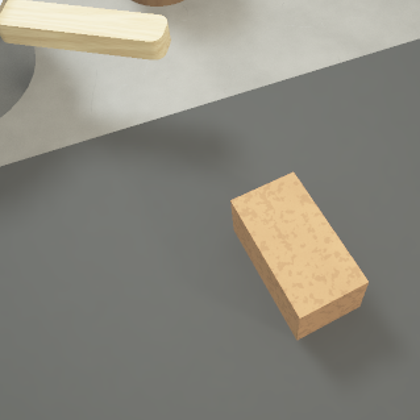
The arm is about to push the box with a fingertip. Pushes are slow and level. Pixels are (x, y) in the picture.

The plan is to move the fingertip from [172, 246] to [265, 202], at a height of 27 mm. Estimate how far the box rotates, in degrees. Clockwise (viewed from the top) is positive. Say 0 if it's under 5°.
26
